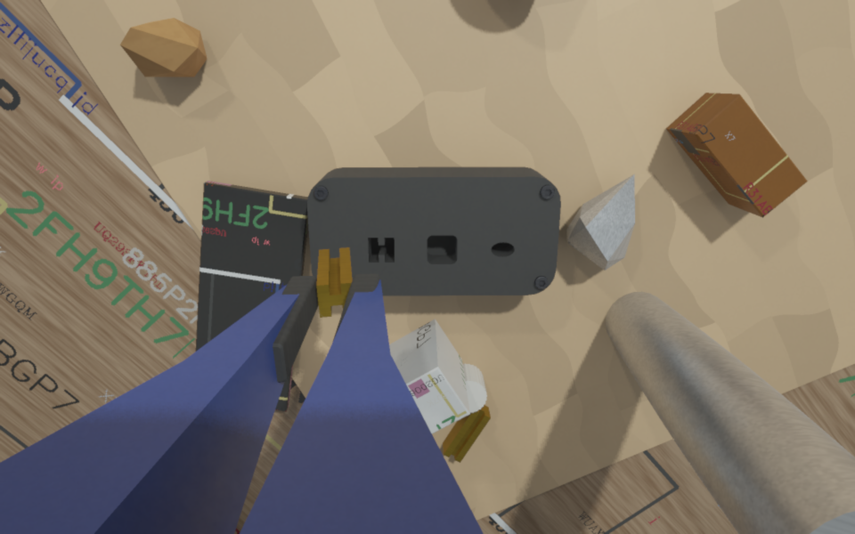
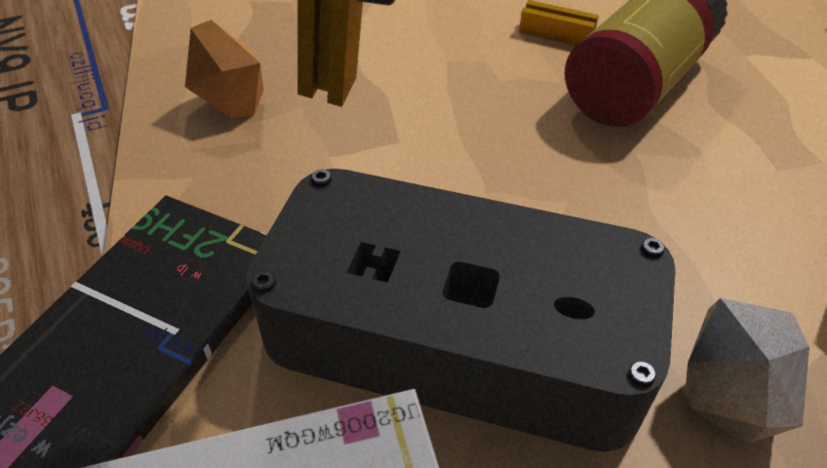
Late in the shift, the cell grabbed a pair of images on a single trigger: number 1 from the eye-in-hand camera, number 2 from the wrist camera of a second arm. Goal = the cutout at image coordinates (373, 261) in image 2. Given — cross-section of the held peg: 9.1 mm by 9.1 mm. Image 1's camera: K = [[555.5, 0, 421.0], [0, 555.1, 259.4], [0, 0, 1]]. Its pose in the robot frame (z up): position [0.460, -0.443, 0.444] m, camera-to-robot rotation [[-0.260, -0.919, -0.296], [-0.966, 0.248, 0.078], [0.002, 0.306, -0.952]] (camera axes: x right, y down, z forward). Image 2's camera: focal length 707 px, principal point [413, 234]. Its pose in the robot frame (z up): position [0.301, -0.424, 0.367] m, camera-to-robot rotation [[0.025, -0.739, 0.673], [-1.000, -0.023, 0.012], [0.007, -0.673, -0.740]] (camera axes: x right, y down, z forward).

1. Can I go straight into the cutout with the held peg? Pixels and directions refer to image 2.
Not yet. Tilt the held peg's tail end 6.6° left and 5.9° away from the camera, pivoting on its tip. Shift the held peg 7 mm right and 12 mm toward the camera. Then push it straight in.
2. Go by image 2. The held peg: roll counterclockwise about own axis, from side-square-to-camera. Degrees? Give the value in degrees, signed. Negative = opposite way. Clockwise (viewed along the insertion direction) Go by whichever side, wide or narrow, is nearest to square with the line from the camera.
-17.4
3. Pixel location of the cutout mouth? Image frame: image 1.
[381, 250]
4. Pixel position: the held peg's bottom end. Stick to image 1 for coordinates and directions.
[335, 262]
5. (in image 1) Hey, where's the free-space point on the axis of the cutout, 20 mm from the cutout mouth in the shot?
[377, 266]
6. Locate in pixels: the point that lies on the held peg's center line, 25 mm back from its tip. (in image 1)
[336, 296]
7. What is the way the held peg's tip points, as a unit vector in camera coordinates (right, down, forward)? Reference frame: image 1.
[-0.15, -0.35, 0.93]
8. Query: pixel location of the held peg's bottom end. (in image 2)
[327, 86]
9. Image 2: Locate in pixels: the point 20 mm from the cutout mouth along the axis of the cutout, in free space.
[370, 200]
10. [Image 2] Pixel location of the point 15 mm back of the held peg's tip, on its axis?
[330, 23]
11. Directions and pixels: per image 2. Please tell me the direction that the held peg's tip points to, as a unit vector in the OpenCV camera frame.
[-0.13, 0.60, 0.79]
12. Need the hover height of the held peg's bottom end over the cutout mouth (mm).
41 mm
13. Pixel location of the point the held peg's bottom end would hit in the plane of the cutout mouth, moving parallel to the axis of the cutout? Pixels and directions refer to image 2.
[341, 226]
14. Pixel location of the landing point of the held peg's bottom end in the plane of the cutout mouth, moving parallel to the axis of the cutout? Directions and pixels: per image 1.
[351, 228]
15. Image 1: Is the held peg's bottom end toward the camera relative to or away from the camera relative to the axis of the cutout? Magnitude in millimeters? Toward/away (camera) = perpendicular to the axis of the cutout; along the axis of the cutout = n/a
toward, 4 mm
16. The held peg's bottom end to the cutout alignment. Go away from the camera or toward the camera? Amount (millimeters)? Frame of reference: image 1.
away, 4 mm
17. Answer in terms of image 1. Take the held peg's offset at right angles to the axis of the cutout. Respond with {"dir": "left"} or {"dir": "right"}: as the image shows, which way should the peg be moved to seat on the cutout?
{"dir": "right"}
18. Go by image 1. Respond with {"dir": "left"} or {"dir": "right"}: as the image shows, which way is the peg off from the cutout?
{"dir": "left"}
